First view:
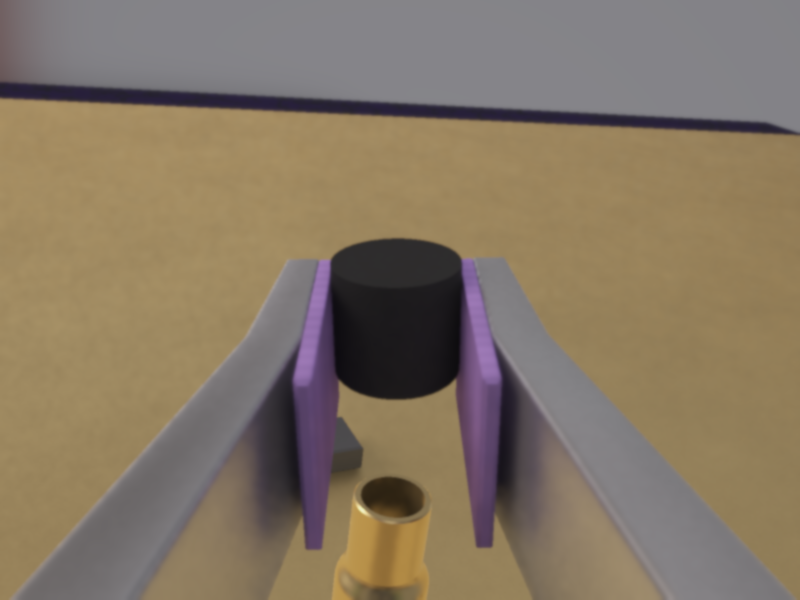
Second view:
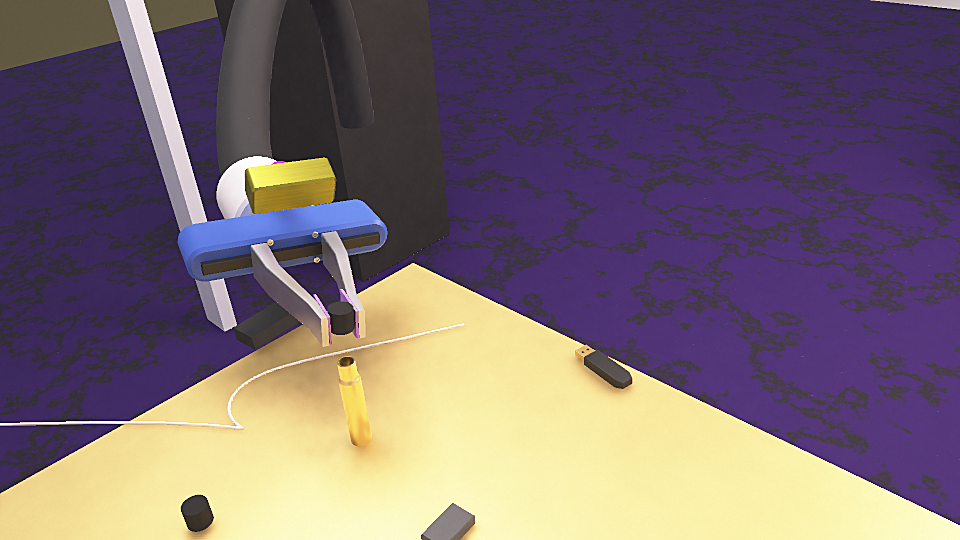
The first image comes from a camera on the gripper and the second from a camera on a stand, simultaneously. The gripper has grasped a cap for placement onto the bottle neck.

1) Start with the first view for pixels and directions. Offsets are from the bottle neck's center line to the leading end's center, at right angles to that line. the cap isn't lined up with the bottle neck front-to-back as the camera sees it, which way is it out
forward, toward the camera

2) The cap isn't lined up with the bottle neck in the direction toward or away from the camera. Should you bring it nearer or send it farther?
Farther

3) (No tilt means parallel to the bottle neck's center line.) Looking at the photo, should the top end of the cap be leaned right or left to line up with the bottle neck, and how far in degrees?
Right, 7.0°

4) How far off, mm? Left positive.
2 mm
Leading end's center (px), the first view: [397, 368]
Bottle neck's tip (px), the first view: [393, 496]
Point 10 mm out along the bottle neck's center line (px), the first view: [400, 440]
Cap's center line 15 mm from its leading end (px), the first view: [396, 263]
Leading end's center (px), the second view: [341, 328]
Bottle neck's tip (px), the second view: [346, 361]
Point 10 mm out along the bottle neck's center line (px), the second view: [343, 349]
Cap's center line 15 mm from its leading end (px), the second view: [340, 308]
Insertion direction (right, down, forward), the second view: [0.06, 0.85, 0.53]
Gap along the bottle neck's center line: 24 mm
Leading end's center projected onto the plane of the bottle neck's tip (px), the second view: [347, 357]
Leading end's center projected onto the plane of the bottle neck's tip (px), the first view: [378, 511]

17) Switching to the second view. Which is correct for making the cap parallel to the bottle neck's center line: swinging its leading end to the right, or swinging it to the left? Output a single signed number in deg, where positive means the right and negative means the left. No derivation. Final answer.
6.7

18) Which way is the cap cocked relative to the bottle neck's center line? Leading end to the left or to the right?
Left

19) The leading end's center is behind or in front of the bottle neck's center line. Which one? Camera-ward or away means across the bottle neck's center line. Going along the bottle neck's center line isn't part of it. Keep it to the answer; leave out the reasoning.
Behind

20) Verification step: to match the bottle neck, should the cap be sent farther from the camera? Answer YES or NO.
NO

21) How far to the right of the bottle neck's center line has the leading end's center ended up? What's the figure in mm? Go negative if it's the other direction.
1
